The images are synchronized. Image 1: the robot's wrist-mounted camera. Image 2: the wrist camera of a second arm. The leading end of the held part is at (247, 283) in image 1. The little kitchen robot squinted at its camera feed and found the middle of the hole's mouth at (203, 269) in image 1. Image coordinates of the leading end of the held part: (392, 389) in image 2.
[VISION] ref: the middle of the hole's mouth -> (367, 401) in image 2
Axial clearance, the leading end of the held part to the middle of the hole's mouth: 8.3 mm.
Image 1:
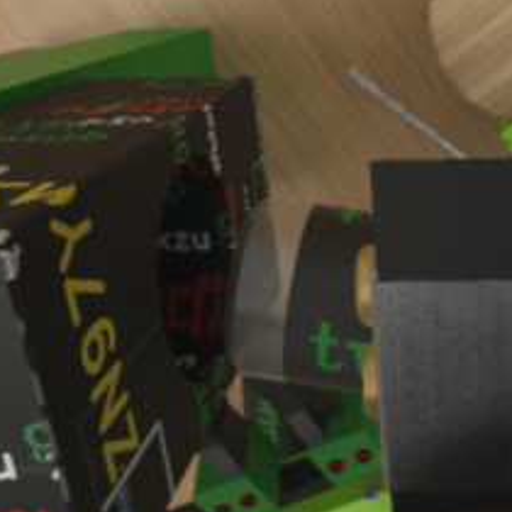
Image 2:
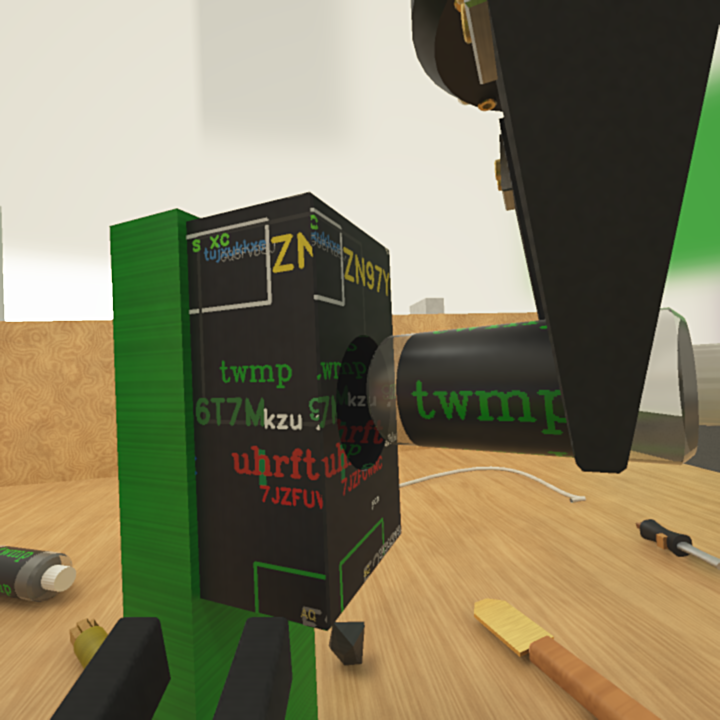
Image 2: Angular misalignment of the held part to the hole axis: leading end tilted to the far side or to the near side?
far side

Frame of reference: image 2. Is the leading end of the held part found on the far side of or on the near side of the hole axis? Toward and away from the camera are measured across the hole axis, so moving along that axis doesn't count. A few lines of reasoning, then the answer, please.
Image 2: leading end at (392, 389), hole at (367, 401)
Image 1: leading end at (247, 283), hole at (203, 269)
Let g be the gap along the axis, d the offset away from image 2's camera, and s the offset downward in image 2
s ≈ -3.4 mm
In image 2 it looks 7.0 mm out along the axis: 0.92 g + 0.4 d + 0.01 s = 7.0
In image 1 it looks 2.5 mm across the axis (down is positive): -0.95 d - 0.3 s = 2.5
Solving: g = 8.3 mm, d = -1.6 mm
Final answer: near side

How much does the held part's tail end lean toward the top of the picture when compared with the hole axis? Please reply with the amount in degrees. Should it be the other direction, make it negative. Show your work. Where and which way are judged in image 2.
Leading end at (392, 389)
50 mm back along its center line: (597, 386)
If it were straight, that would be at (595, 386)
The difference has a component of 0.0 px toward the bottom of the picture
At about 4.53 px/mm, that's 0.0 / 4.53 = 0.0 mm
Its tail end leans asin(0.0 / 50) = 0° that way
Final answer: 0

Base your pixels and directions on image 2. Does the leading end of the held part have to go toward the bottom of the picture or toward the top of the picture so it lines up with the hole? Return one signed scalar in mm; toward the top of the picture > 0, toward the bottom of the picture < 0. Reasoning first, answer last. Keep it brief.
Leading end at (392, 389), hole at (367, 401)
Gap along the axis ≈ 8.3 mm
Pushed straight in, it lands at (365, 389)
Its miss has a component of 11.7 px toward the top of the picture
Scale that way ≈ 3.45 px/mm
Offset = 11.7 / 3.45 = 3.4 mm
Final answer: -3.4
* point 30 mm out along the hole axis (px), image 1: (377, 266)
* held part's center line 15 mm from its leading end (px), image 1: (335, 297)
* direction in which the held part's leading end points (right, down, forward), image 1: [-0.99, -0.15, -0.02]
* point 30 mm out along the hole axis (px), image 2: (472, 401)
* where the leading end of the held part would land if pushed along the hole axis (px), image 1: (198, 284)

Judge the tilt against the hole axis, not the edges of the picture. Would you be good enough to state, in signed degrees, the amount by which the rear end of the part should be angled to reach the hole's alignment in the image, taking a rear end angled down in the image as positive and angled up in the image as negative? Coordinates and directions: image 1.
-10°

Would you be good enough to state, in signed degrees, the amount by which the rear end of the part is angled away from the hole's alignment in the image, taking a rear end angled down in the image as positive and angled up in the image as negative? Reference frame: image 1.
+10°
